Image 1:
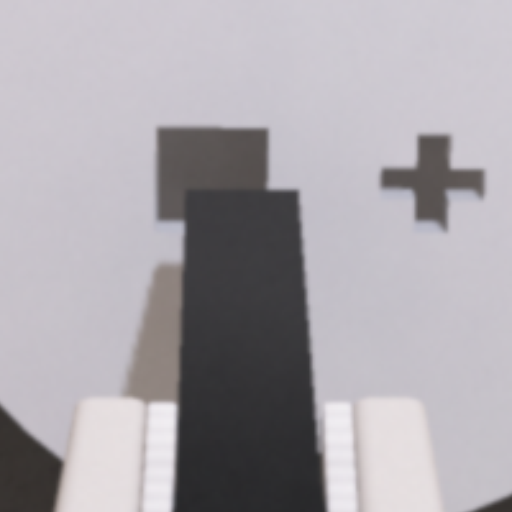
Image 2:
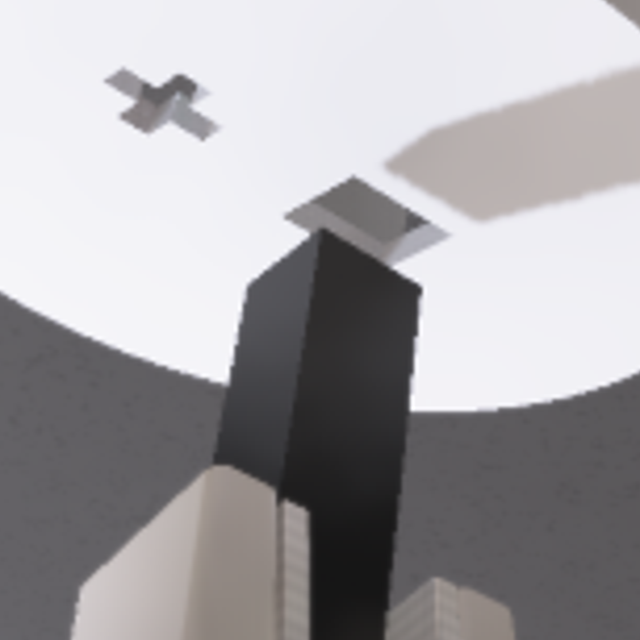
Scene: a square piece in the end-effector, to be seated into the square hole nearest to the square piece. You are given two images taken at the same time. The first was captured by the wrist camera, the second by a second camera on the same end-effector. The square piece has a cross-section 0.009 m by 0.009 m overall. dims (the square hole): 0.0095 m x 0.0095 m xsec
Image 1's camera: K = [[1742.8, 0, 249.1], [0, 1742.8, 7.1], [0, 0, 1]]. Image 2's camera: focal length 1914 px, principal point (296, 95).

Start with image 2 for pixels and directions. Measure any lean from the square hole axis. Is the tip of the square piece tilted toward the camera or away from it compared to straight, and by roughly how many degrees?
Away from the camera, 10.3°
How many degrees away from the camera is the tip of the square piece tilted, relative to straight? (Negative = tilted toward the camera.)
10.3°
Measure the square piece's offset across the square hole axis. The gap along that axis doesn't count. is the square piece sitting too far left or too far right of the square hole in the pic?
too far left
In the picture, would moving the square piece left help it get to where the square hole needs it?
No
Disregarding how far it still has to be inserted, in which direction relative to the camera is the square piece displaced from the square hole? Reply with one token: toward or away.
toward
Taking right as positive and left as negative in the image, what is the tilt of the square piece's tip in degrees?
-4.8°
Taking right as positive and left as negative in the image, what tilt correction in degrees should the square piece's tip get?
4.8°
